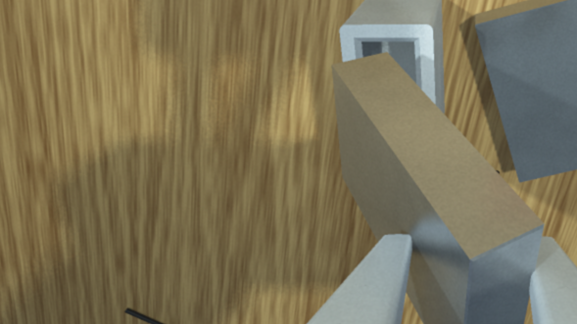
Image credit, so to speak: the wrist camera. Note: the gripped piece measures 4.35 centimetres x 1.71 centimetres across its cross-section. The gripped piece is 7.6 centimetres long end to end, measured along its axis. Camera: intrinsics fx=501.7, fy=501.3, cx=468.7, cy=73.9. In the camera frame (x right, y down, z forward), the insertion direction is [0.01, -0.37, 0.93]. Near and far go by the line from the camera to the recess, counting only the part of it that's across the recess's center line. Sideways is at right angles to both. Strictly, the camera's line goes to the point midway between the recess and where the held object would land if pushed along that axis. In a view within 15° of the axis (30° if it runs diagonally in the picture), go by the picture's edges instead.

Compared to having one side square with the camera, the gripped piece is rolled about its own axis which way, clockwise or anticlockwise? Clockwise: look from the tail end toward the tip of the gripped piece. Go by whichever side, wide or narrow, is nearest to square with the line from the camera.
Clockwise
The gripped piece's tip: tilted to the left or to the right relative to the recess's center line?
Left
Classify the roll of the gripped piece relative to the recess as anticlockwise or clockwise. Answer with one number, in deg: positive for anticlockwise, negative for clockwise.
-1
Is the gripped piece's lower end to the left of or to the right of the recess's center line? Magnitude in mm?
6.9 mm left
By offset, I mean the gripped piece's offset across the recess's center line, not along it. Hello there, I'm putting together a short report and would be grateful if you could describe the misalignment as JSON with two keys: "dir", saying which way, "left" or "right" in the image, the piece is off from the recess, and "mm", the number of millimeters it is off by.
{"dir": "left", "mm": 6.9}
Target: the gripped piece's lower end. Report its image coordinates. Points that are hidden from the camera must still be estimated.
[363, 117]
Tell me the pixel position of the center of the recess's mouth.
[391, 104]
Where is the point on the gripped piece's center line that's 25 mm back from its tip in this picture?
[396, 164]
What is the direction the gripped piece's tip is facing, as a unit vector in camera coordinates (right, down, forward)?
[-0.52, -0.48, 0.71]
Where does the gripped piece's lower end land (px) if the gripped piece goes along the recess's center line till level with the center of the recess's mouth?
[372, 96]
